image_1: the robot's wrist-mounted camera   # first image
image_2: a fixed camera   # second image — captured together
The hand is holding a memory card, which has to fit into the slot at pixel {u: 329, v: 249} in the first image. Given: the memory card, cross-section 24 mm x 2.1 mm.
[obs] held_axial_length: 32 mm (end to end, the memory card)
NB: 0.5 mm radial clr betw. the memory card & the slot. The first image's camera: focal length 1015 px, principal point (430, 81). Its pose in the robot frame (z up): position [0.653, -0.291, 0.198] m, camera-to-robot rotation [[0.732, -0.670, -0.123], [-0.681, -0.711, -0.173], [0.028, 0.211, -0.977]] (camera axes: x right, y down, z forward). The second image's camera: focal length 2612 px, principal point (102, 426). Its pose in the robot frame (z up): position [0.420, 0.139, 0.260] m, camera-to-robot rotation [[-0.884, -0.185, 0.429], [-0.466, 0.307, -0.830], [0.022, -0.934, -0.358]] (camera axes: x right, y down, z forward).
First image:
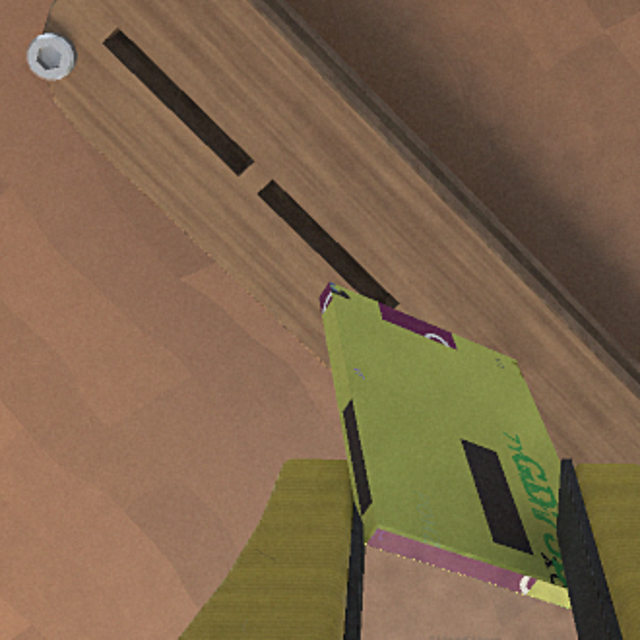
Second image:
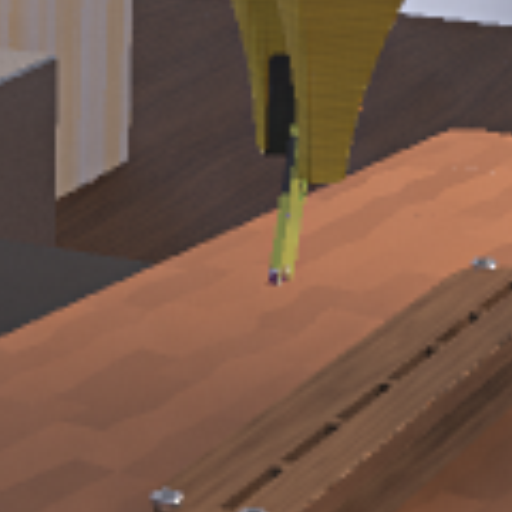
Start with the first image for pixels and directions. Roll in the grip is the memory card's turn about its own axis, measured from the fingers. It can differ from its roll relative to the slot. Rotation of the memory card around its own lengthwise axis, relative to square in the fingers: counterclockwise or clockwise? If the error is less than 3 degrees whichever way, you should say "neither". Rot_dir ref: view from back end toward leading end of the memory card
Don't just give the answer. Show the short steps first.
Across its leading end, its midline runs from (415, 336) to (426, 321)
Square in the fingers, that would run from (420, 336) to (421, 320)
So it's rolled about 31° clockwise
Final answer: Clockwise
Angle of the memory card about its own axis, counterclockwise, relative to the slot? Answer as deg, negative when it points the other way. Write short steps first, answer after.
Across its leading end, its midline runs from (415, 336) to (426, 321)
Matched to the slot, that would run from (413, 334) to (428, 322)
So it's rolled about 15° counterclockwise
Final answer: 15
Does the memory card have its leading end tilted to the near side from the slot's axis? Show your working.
Leading end at (420, 328)
30 mm back along its center line: (492, 556)
If it were straight, that would be at (428, 502)
The difference has a component of 58.6 px to the far side
At about 11.26 px/mm, that's 58.6 / 11.26 = 5.2 mm
Its back end leans asin(5.2 / 30) = 10° that way, so its leading end points to the near side
Final answer: Yes
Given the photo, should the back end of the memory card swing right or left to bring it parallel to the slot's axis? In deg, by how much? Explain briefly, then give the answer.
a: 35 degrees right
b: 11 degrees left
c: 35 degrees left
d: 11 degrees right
Leading end at (420, 328)
30 mm back along its center line: (492, 556)
If it were straight, that would be at (428, 502)
The difference has a component of 71.3 px right
At about 12.64 px/mm, that's 71.3 / 12.64 = 5.6 mm
Its back end leans asin(5.6 / 30) = 11° that way, so its leading end points left
Final answer: b
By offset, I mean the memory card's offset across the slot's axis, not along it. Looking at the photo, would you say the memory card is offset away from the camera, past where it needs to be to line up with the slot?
No
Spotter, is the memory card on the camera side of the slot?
Yes
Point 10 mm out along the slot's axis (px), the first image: (323, 279)
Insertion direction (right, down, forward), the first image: [-0.03, -0.21, 0.98]
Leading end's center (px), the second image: (280, 281)
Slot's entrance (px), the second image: (310, 442)
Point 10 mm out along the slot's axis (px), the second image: (313, 397)
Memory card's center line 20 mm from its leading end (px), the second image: (295, 183)
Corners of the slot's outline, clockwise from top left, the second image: (278, 460), (327, 422), (341, 425), (292, 463)
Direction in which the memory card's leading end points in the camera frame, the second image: [-0.14, 0.98, 0.13]
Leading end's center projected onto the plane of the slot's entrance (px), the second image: (273, 424)
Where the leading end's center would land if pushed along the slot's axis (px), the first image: (416, 226)
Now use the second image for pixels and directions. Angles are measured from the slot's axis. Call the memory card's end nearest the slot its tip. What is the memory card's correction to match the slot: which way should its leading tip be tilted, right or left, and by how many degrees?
Right, 6 degrees
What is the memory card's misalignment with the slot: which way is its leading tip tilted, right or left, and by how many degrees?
Left, 6 degrees
